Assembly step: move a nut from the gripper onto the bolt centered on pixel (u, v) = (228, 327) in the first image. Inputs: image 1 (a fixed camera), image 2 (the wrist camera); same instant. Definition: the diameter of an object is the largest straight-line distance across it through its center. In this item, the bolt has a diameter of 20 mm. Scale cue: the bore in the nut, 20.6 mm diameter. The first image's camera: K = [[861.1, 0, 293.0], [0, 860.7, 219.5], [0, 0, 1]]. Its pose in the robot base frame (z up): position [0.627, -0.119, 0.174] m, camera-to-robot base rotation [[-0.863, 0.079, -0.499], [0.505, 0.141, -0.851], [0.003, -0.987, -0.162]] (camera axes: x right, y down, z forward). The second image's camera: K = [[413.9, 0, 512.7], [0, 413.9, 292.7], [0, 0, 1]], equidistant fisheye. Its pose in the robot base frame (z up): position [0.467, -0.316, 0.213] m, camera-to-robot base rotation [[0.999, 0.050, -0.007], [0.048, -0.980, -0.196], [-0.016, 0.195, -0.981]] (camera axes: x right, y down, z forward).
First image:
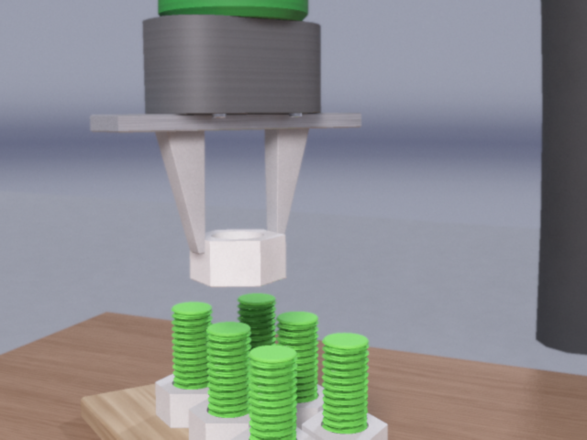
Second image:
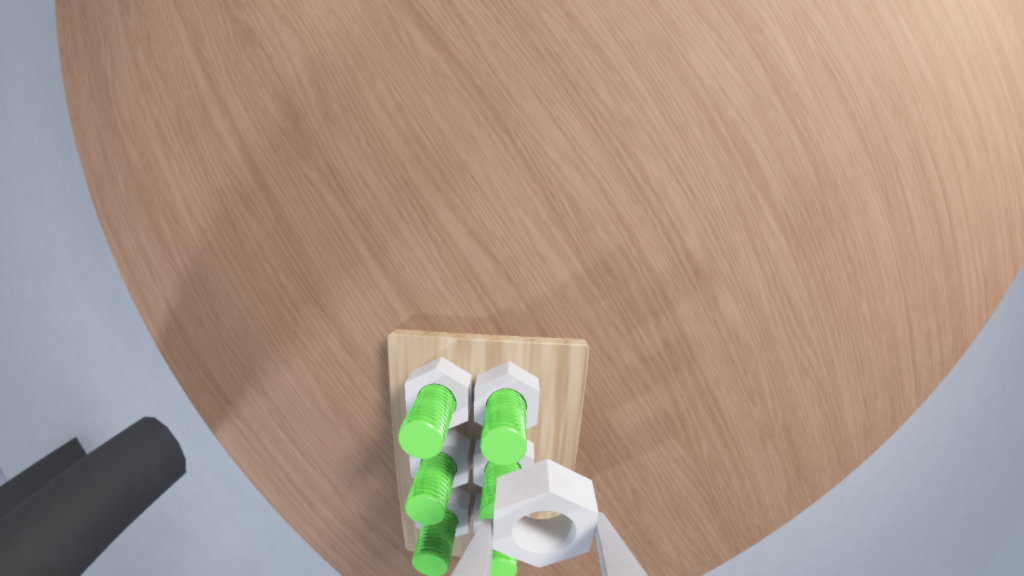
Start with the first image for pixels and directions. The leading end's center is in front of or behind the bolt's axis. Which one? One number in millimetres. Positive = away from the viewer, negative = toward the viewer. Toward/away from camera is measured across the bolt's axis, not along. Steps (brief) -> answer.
The first image: leading end at (238, 278), bolt at (228, 327)
The second image: leading end at (542, 499), bolt at (500, 517)
Let g be the gap along the axis, d the offset away from the first image's camera, and s the offset to the right in the first image
s ≈ 4.0 mm
In the first image it looks 18.8 mm out along the axis: 0.96 g + 0.28 d = 18.8
In the second image it looks -7.6 mm out along the axis: 0.68 g + 0.67 d - 0.32 s = -7.6
Solving: g = 31.7 mm, d = -41.6 mm
Answer: -41.6
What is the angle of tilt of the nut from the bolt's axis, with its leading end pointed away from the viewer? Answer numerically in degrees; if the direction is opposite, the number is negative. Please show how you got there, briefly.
If it were straight, the nut would be seen about 77° from end-on
It's seen about 79° from end-on
Its back end leans 79 - 77 = 2° away from the viewer, so its leading end points toward the viewer
Answer: -2
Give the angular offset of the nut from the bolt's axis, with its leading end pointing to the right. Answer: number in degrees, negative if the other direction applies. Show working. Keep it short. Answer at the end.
Leading end at (238, 278)
10 mm back along its center line: (237, 253)
If it were straight, that would be at (238, 253)
The difference has a component of 0.2 px to the left
At about 2.59 px/mm, that's 0.2 / 2.59 = 0.1 mm
Its back end leans asin(0.1 / 10) = 1° that way, so its leading end points to the right
Answer: +1
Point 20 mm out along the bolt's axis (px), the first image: (228, 283)
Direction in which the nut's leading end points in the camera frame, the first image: [0.01, 0.99, 0.12]
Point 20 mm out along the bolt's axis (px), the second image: (498, 548)
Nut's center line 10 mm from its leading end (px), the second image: (543, 518)
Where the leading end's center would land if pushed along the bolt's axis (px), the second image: (539, 450)
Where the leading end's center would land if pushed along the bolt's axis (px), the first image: (238, 357)
